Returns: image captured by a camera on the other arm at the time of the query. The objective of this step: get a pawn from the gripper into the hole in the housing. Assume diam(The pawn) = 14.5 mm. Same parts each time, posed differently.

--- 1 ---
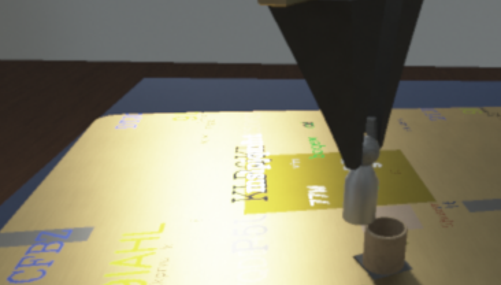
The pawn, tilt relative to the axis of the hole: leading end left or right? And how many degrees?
Left, 1 degree
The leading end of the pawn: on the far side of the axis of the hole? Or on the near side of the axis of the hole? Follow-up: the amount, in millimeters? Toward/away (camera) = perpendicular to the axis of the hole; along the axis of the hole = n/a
Near side, 0.5 mm
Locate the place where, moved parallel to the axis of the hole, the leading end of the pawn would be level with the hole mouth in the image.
(358, 225)
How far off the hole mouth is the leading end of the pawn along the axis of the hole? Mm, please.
3.9 mm

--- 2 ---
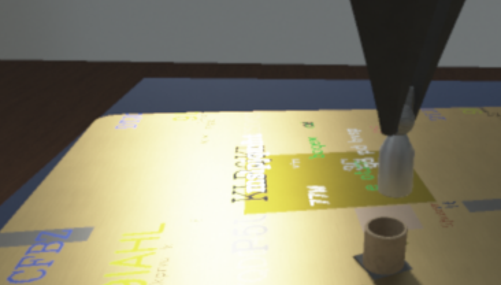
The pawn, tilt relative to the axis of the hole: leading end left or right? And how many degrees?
Right, 2 degrees
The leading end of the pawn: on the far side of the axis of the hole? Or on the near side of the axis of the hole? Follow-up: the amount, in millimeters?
Near side, 4.8 mm
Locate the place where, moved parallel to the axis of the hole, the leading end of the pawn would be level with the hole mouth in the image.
(391, 233)
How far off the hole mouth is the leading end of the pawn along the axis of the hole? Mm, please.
21.0 mm

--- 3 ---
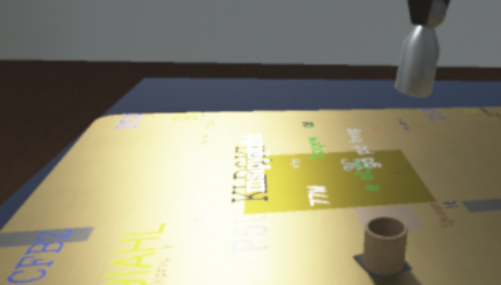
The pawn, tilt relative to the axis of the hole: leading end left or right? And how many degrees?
Left, 6 degrees
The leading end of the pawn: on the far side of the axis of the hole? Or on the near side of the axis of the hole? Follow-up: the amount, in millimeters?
Near side, 0.9 mm
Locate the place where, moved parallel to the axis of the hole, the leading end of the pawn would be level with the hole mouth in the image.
(399, 229)
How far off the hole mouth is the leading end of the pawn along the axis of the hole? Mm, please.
63.7 mm
